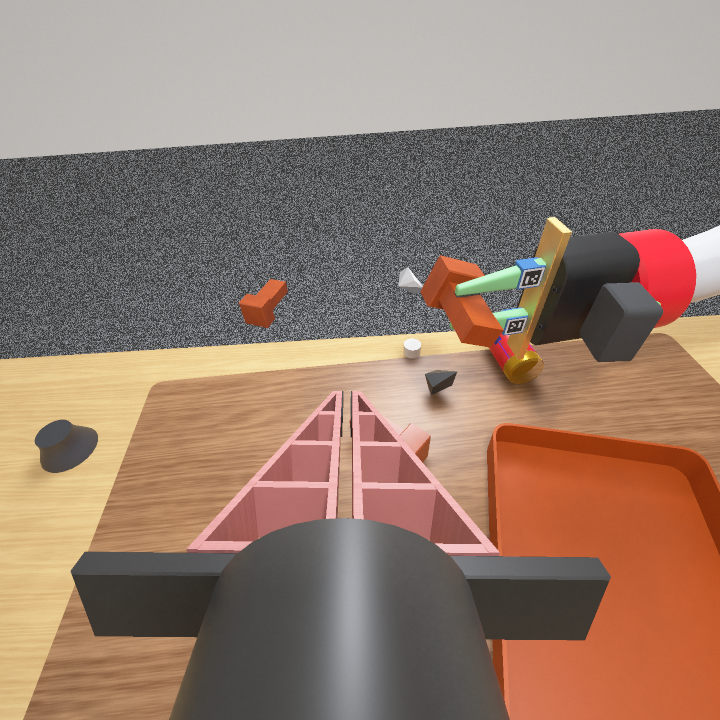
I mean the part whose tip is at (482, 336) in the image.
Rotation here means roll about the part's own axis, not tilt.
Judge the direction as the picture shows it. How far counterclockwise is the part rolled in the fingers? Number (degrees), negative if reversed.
-22
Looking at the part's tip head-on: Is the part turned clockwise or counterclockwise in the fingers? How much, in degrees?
22° clockwise
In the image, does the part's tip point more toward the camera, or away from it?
Toward
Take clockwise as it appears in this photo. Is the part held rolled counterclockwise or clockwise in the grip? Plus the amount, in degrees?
22° clockwise
